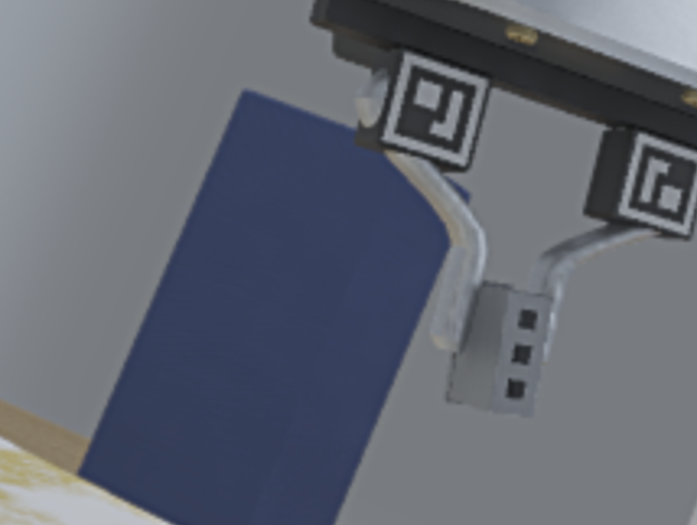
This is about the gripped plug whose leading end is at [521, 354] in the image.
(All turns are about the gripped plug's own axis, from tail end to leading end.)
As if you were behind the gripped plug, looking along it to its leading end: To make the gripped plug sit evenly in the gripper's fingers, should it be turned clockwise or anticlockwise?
anticlockwise

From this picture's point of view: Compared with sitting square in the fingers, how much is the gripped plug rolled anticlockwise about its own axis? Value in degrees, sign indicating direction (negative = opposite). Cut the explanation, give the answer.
+5
